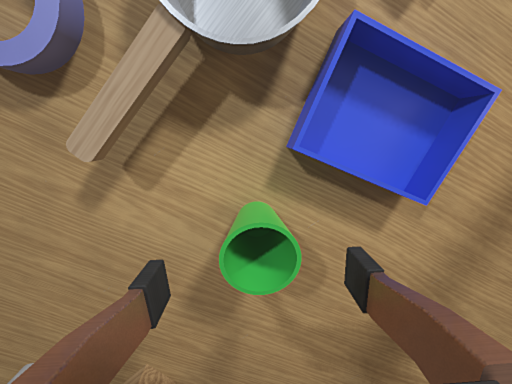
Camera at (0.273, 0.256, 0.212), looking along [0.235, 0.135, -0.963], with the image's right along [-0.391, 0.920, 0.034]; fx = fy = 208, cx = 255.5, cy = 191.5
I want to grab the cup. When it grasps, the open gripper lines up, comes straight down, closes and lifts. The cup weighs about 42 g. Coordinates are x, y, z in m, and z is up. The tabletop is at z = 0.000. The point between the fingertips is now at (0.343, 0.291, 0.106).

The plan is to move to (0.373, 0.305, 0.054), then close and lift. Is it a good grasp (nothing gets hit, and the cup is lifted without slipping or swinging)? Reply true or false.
true

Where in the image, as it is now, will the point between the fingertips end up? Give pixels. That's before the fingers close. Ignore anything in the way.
(257, 266)

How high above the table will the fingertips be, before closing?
0.054 m
